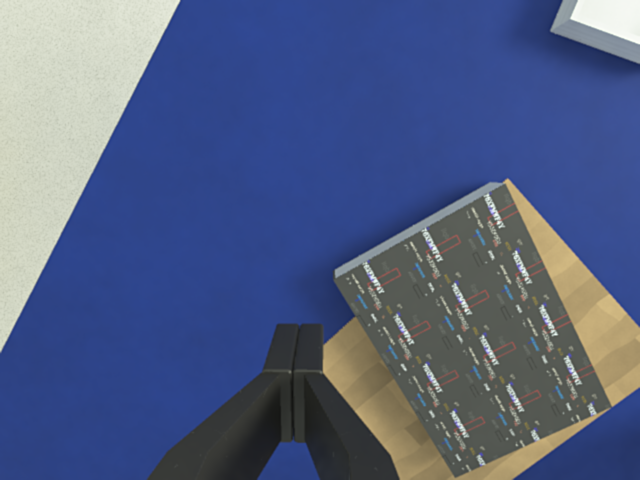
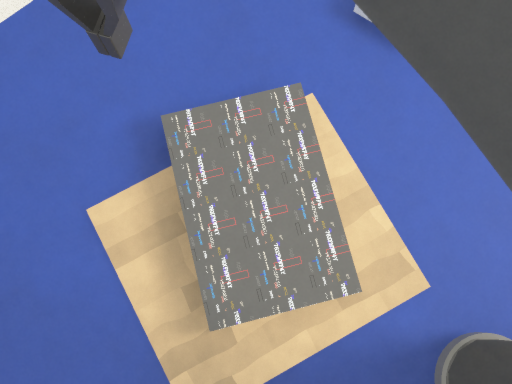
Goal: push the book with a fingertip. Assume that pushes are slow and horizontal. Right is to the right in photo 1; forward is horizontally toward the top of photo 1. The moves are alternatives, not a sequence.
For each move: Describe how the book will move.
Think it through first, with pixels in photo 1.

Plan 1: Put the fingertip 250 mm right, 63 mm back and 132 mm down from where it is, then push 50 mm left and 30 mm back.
Center of mass: (471, 338)
Path: (612, 338) to (547, 369)
Looking along the push, its line passes 57 mm left of the center of mass.
Pushing on the left turns it clockwise.
Answer: It slides, and turns clockwise by about 15° (seen from above).

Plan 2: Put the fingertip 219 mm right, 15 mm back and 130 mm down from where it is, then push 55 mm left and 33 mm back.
Center of mass: (471, 338)
Path: (585, 284) to (511, 322)
The line of the push goes through the center of mass.
That leaves almost no lever to turn it.
Answer: It slides along with almost no turn.

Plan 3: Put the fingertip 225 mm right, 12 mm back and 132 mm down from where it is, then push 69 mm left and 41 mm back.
Center of mass: (471, 338)
Path: (592, 279) to (499, 326)
The line of the push goes through the center of mass.
That leaves almost no lever to turn it.
Answer: It slides along with almost no turn.

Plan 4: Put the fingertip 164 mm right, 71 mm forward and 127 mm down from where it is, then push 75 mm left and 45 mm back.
Center of mass: (471, 338)
Path: (533, 174) to (427, 233)
Looking along the push, its line passes 102 mm right of the center of mass.
Pushing on the right turns it counterclockwise.
Answer: It slides, and turns counterclockwise by about 25° (seen from above).

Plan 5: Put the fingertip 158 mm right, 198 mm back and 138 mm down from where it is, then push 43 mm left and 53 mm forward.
Center of mass: (471, 338)
Path: (481, 465) to (439, 415)
Looking along the push, its line passes 65 mm left of the center of mass.
Pushing on the left turns it clockwise.
Answer: It slides, and turns clockwise by about 15° (seen from above).

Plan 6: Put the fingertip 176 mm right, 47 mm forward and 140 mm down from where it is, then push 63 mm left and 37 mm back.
Center of mass: (471, 338)
Path: (534, 205) to (450, 250)
Looking along the push, its line passes 75 mm right of the center of mass.
Pushing on the right turns it counterclockwise.
Answer: It slides, and turns counterclockwise by about 25° (seen from above).
